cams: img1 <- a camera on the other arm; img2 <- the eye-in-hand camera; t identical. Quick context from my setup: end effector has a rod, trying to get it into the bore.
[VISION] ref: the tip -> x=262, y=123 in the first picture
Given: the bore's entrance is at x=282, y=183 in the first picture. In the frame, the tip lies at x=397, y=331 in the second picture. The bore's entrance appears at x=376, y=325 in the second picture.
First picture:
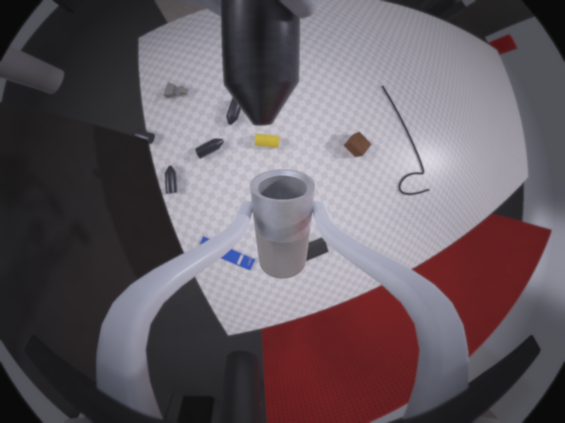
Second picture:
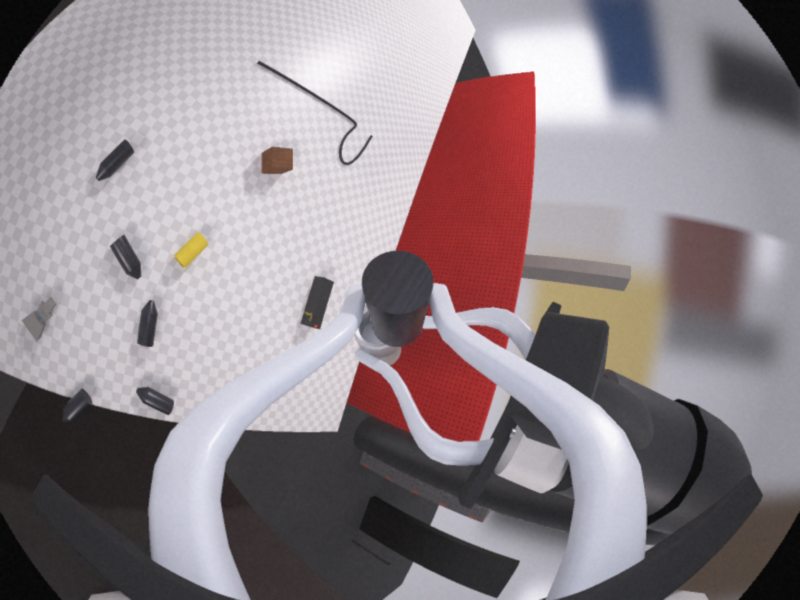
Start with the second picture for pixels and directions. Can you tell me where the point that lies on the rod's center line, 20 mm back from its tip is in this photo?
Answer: x=397, y=313

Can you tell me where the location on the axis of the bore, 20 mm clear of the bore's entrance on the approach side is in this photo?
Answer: x=373, y=310

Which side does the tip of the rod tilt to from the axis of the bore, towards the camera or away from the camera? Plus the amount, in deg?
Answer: 0 degrees

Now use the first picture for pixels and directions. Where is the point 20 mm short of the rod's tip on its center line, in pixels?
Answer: x=260, y=49

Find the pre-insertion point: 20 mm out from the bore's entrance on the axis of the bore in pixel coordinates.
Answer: x=282, y=133

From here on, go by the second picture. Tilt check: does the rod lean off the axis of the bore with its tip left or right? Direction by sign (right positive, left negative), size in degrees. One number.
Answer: 0

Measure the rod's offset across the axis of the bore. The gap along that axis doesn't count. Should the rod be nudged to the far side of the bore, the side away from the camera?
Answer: Yes

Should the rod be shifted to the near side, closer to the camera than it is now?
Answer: No

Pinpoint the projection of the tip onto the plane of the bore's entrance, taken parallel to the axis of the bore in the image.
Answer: x=397, y=348

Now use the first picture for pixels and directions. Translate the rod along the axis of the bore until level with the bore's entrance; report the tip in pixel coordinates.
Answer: x=266, y=206
